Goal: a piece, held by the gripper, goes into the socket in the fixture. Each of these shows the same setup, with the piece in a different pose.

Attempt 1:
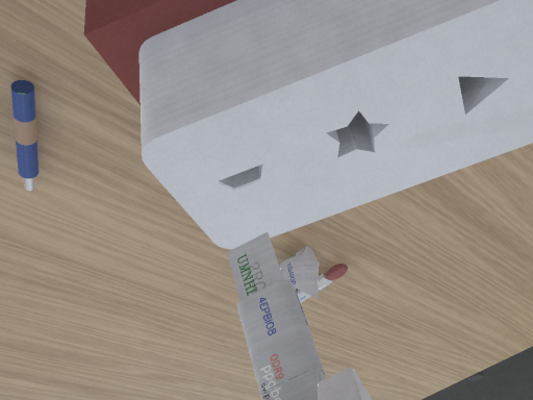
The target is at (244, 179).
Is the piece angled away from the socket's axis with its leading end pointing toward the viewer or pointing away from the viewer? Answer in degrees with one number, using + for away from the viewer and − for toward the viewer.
4
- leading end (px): (250, 245)
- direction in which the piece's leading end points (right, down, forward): [-0.29, -0.71, 0.64]
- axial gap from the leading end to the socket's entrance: 23.7 mm

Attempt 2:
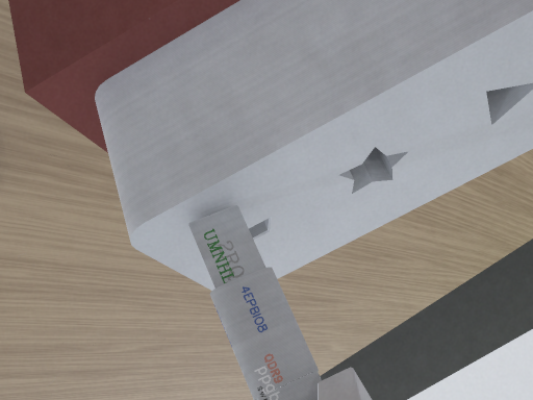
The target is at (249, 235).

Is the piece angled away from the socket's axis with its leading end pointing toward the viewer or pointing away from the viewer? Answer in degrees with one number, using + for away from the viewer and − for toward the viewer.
-10
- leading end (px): (213, 216)
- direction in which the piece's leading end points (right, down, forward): [-0.42, -0.86, 0.30]
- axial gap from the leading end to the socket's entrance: 0.7 mm

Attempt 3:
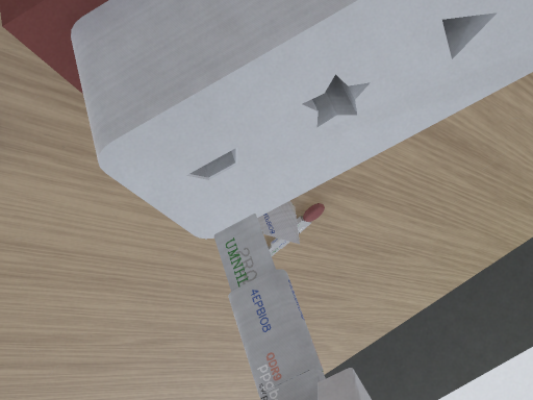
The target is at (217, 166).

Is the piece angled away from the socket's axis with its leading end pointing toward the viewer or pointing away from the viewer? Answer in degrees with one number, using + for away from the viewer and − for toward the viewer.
0
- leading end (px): (237, 226)
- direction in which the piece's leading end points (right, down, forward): [-0.34, -0.81, 0.49]
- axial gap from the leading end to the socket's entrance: 16.8 mm

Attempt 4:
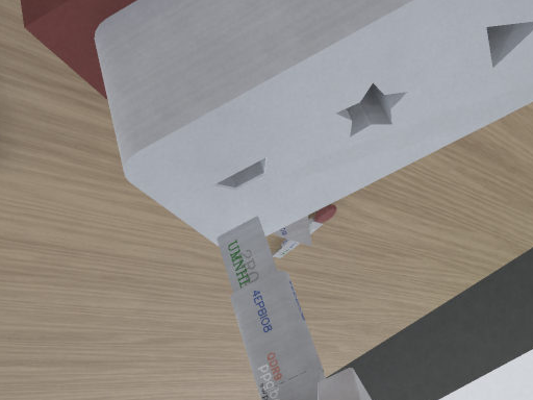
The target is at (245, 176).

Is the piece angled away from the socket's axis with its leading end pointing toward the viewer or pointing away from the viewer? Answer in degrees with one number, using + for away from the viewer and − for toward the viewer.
2
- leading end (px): (240, 229)
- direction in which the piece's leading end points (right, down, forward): [-0.33, -0.79, 0.51]
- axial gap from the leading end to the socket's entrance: 9.6 mm
